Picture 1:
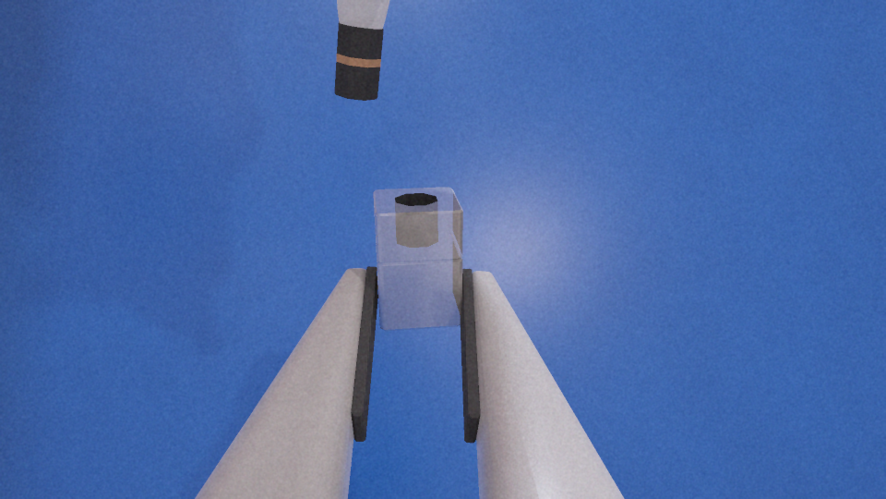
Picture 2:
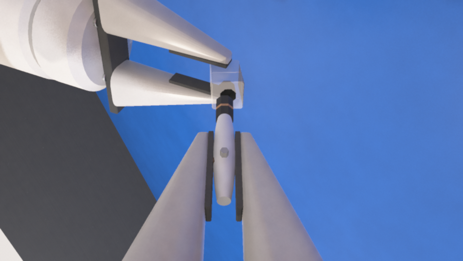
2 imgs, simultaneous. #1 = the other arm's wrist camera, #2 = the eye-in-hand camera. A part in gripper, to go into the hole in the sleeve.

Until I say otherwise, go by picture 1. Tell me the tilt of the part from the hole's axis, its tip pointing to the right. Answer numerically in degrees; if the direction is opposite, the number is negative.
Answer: -8

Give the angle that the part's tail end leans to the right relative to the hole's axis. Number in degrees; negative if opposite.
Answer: 8

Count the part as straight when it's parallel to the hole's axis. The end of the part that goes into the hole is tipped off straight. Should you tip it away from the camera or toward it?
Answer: toward

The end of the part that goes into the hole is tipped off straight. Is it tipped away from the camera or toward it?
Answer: away

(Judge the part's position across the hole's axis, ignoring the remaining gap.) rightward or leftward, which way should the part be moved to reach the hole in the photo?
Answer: rightward

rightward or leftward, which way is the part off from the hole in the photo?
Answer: leftward

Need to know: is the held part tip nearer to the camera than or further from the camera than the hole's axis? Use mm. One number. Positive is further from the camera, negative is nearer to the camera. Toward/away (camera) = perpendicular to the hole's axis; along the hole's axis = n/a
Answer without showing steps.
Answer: -3.7

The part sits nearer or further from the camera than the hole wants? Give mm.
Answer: Nearer, 3.7 mm.
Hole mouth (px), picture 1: (416, 199)
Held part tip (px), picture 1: (356, 95)
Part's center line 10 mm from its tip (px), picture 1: (360, 34)
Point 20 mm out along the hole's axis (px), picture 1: (413, 92)
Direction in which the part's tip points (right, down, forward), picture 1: [-0.14, 0.89, 0.44]
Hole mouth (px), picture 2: (227, 96)
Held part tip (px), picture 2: (224, 101)
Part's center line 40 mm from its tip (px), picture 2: (224, 176)
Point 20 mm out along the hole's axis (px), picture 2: (231, 119)
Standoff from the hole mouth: 20.2 mm
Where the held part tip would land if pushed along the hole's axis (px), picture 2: (221, 78)
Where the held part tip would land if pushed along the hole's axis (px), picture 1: (362, 206)

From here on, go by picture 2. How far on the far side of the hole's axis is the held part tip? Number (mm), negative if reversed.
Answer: -10.7

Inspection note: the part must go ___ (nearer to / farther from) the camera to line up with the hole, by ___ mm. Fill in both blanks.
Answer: Farther from, 10.7 mm
